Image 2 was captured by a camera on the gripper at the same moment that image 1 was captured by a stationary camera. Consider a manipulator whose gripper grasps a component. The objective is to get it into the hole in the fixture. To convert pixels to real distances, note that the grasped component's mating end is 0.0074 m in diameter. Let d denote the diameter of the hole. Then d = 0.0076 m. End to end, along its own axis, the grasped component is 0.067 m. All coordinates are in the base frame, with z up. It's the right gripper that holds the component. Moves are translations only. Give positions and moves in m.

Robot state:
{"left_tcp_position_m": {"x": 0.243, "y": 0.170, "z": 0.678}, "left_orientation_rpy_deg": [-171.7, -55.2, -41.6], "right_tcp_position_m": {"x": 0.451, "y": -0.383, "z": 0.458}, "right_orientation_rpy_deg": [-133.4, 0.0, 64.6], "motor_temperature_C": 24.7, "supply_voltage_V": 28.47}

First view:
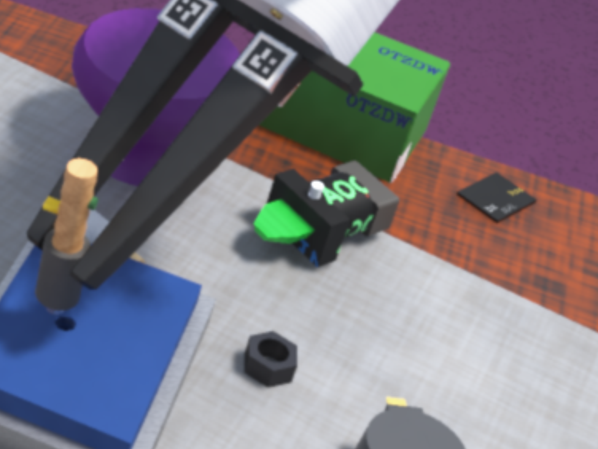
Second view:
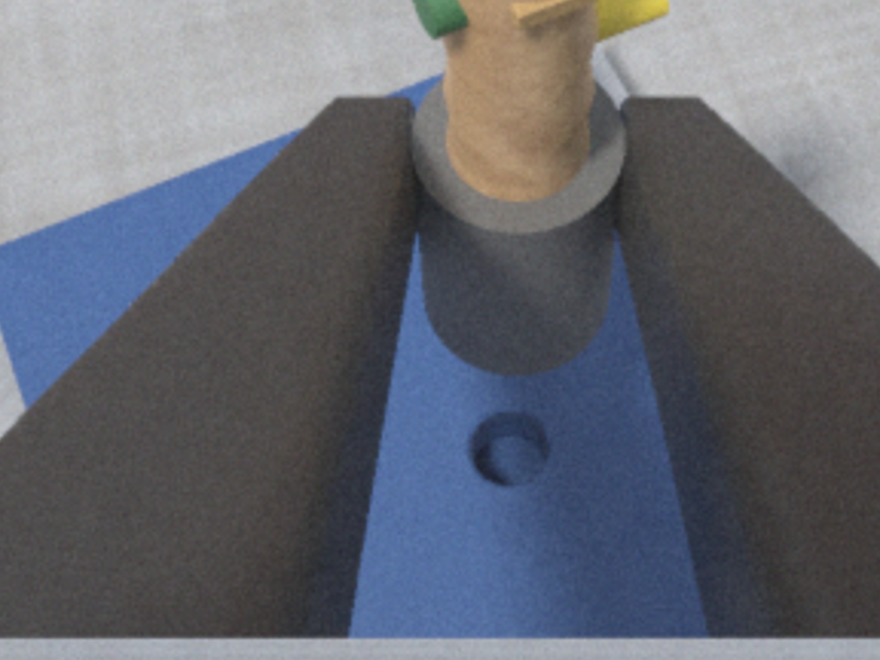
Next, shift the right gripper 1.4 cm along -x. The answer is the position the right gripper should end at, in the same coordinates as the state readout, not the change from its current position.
{"x": 0.437, "y": -0.383, "z": 0.458}
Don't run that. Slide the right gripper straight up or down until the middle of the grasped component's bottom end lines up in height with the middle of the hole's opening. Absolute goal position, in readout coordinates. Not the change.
{"x": 0.451, "y": -0.383, "z": 0.446}
